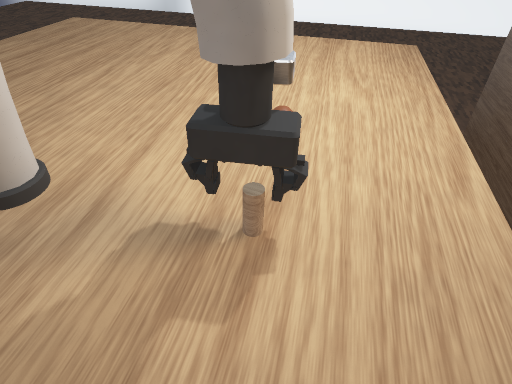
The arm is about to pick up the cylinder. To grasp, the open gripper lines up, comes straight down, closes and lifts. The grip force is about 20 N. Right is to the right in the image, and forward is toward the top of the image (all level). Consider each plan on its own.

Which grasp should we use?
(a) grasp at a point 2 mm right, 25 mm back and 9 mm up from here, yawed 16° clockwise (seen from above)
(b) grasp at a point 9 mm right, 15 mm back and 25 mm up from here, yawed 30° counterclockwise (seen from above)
(a)

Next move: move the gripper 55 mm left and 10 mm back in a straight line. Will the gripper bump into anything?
Yes.

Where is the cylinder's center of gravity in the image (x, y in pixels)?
(253, 210)

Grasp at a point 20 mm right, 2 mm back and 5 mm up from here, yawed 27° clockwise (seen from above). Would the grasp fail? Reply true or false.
true

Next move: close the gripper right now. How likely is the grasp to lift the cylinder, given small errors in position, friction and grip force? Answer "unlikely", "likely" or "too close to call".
too close to call
